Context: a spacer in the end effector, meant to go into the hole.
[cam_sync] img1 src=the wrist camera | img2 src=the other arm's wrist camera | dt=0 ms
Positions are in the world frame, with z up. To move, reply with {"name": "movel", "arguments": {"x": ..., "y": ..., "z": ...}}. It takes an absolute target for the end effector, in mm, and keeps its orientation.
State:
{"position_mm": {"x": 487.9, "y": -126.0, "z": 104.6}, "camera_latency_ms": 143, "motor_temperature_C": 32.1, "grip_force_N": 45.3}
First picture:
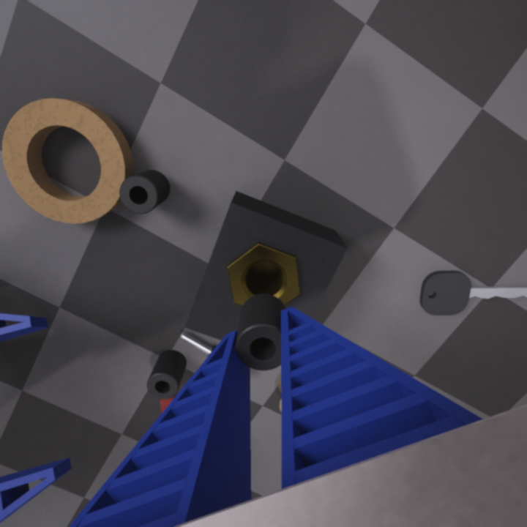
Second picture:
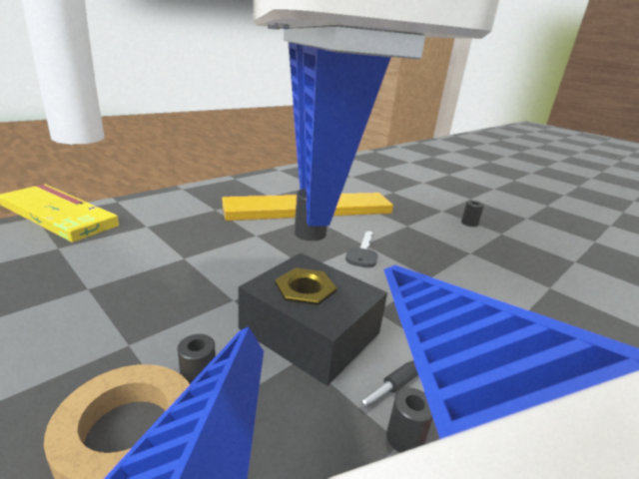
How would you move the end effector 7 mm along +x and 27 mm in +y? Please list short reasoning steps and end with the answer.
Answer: Now at {"x": 487.9, "y": -126.0, "z": 104.6}
Move by {"x": 7.0, "y": 27.0, "z": 0.0}
x: 487.9 + 7.0 = 494.9
y: -126.0 + 27.0 = -99.0
z: 104.6 + 0.0 = 104.6
=> {"name": "movel", "arguments": {"x": 494.9, "y": -99.0, "z": 104.6}}
